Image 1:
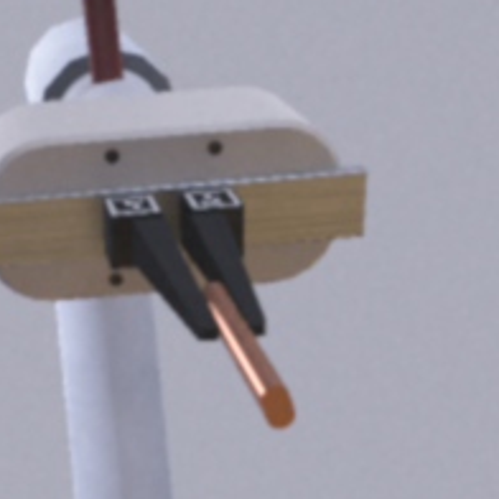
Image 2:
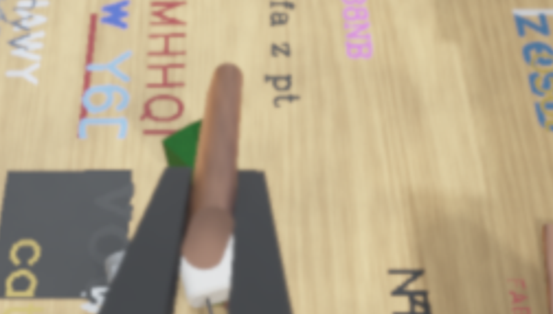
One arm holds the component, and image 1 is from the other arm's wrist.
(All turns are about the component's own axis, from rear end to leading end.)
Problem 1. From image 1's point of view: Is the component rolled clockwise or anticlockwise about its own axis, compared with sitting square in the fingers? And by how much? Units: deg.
Anticlockwise, 16.2 degrees
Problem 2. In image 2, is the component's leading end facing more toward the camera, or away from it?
Away
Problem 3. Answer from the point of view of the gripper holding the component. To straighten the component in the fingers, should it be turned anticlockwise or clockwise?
Anticlockwise
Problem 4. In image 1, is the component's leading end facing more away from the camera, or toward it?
Toward
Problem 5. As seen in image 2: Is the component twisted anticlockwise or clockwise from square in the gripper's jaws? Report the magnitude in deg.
Clockwise, 16.2 degrees
